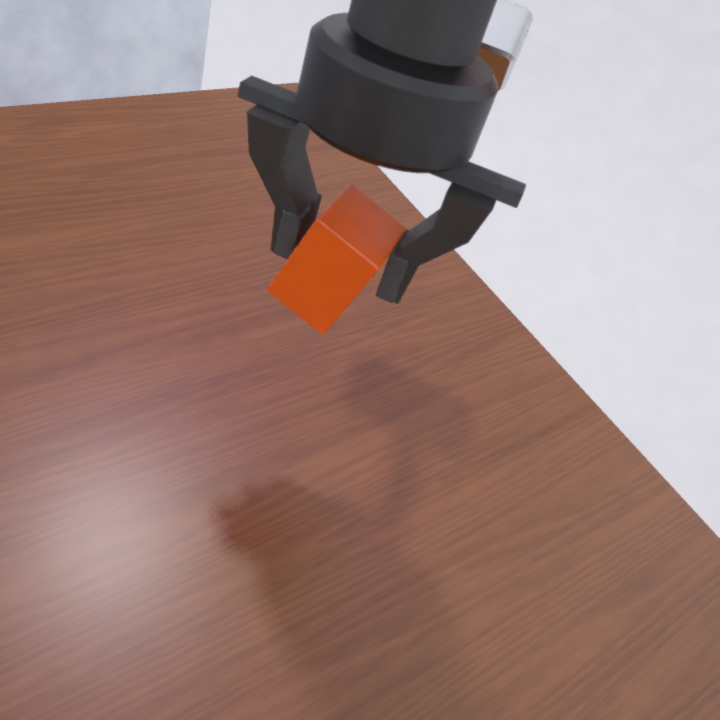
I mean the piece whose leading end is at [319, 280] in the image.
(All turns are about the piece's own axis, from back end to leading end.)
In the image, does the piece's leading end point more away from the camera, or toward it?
toward

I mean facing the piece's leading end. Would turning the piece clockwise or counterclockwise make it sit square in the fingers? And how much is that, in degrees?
17.9° counterclockwise

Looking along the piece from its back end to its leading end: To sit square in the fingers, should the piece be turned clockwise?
yes
